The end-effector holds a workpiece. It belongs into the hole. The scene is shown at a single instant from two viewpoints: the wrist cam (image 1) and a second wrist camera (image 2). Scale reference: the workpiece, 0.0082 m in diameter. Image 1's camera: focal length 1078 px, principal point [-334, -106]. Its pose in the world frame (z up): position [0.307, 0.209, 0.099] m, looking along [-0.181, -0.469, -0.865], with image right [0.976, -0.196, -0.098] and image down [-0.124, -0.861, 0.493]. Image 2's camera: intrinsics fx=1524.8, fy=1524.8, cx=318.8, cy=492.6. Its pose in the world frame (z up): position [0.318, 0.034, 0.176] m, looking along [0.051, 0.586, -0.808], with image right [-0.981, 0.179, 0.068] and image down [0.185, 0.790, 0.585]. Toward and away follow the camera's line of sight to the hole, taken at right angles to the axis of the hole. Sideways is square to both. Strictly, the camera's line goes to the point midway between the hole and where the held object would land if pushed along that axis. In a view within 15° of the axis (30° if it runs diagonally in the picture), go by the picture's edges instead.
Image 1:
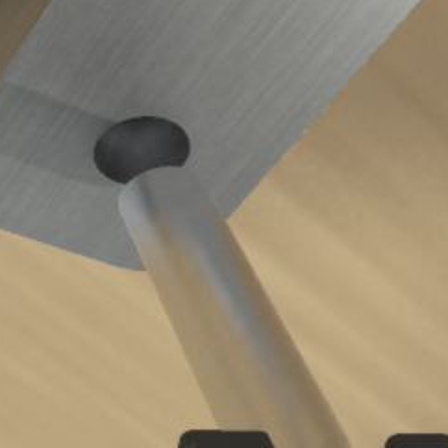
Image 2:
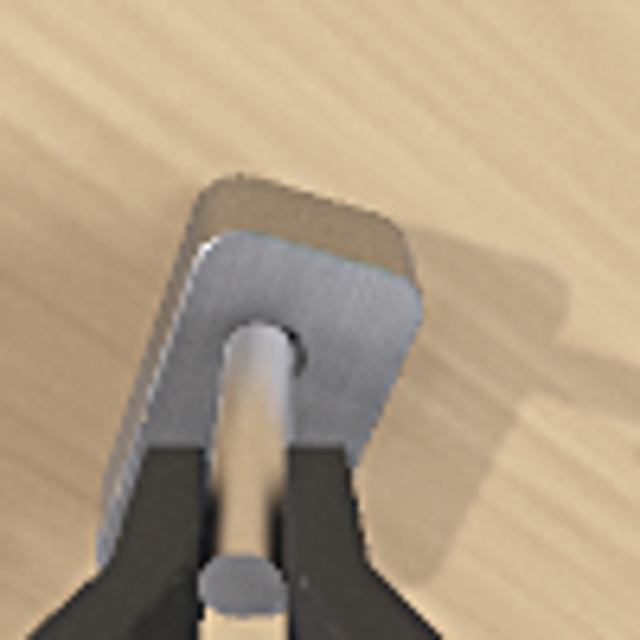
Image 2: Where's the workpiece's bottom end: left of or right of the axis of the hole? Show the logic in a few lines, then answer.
Leading end at [258, 354], hole at [270, 357]
Gap along the axis ≈ 3.5 mm
Pushed straight in, it lands at [257, 339]
Its miss has a component of 11.1 px left
Scale that way ≈ 8.25 px/mm
Offset = 11.1 / 8.25 = 1.3 mm
Answer: left
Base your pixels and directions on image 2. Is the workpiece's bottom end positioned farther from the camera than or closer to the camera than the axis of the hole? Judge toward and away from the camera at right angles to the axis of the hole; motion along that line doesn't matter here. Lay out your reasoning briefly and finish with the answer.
Image 2: leading end at [258, 354], hole at [270, 357]
Image 1: leading end at [162, 197], hole at [141, 151]
Let g be the gap along the axis, d the offset away from image 2's camera, and s the offset to the right in image 2
s ≈ -1.3 mm
In image 2 it looks -0.5 mm out along the axis: 0.51 g + 0.86 d + 0.01 s = -0.5
In image 1 it looks 4.6 mm out along the axis: 0.71 g - 0.65 d - 0.29 s = 4.6
Solving: g = 3.5 mm, d = -2.7 mm
Answer: closer
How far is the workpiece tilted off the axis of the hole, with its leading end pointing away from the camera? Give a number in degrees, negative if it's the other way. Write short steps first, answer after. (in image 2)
If it were straight, the workpiece would be seen about 31° from end-on
It's seen about 30° from end-on
Its tail end leans 31 - 30 = 1° closer to the camera, so its leading end points farther from the camera
Answer: 1
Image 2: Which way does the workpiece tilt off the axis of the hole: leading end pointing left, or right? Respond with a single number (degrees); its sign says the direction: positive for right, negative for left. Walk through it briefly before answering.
Leading end at [258, 354]
30 mm back along its center line: [247, 501]
If it were straight, that would be at [269, 502]
The difference has a component of 21.6 px left
At about 9.72 px/mm, that's 21.6 / 9.72 = 2.2 mm
Its tail end leans asin(2.2 / 30) = 4° that way, so its leading end points right
Answer: 4
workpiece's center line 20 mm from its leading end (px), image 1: [256, 384]
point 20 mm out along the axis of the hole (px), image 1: [211, 322]
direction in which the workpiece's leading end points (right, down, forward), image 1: [0.02, -0.50, 0.86]
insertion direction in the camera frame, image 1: [0.10, -0.49, 0.86]
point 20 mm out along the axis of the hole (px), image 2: [277, 449]
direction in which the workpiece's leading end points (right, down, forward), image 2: [0.01, -0.58, 0.82]
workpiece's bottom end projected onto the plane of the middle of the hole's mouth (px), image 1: [151, 171]
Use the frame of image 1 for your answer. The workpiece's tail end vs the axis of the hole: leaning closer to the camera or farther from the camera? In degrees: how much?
farther, 2°
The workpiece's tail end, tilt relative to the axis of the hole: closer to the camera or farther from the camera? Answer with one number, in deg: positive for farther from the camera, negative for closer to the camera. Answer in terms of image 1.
2
